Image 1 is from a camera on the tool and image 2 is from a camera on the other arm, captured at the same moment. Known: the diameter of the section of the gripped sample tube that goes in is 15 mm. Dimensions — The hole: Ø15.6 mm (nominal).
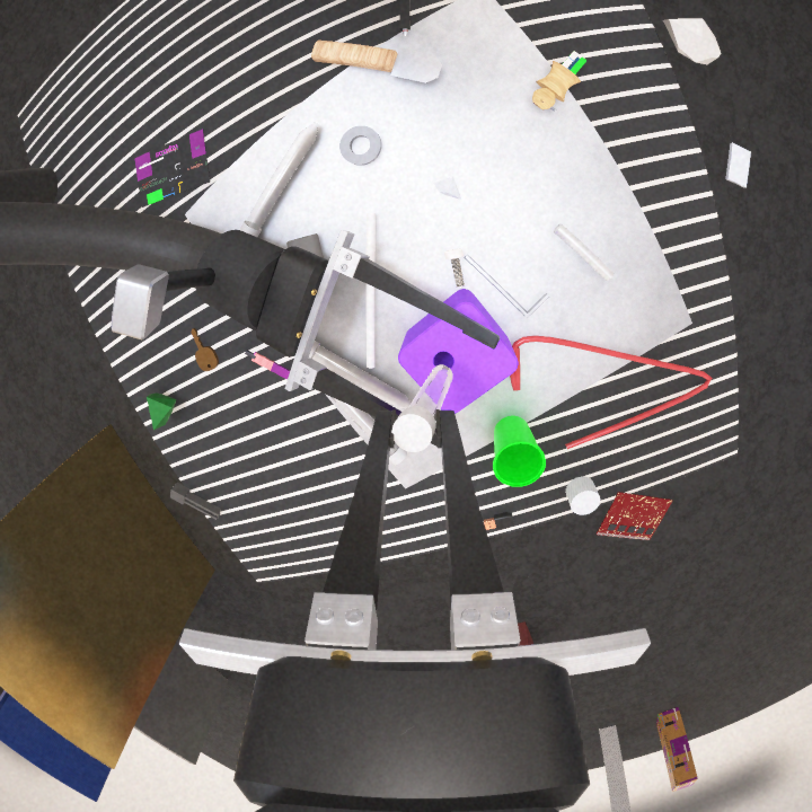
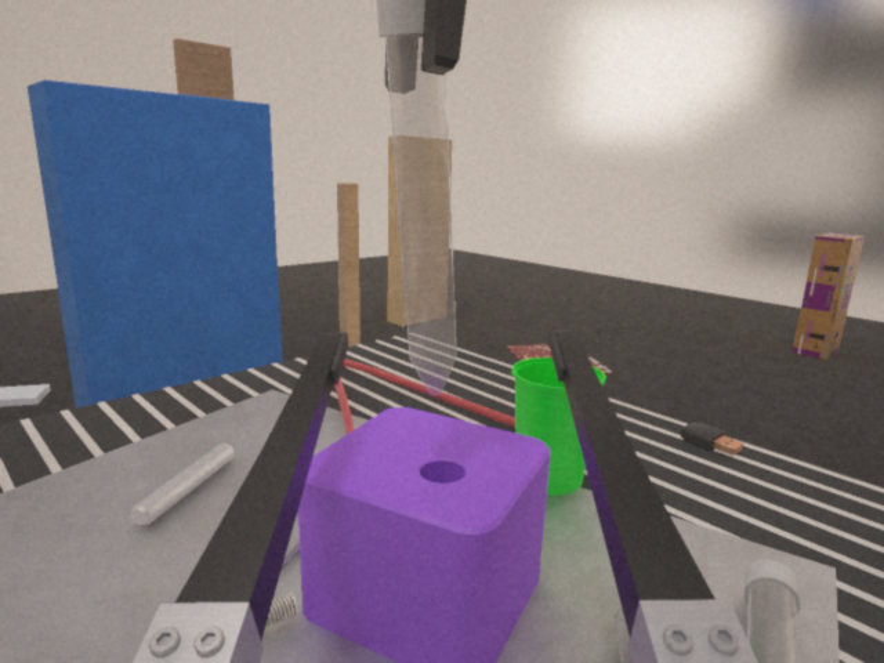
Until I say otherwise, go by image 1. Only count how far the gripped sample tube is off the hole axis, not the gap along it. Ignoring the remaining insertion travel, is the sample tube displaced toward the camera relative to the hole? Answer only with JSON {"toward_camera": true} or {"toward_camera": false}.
{"toward_camera": true}
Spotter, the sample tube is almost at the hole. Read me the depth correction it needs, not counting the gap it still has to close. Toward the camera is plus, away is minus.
-3.1 mm
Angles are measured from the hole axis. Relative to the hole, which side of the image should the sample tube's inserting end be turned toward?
Left
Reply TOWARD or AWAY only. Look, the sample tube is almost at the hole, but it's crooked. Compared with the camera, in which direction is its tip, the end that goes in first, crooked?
AWAY
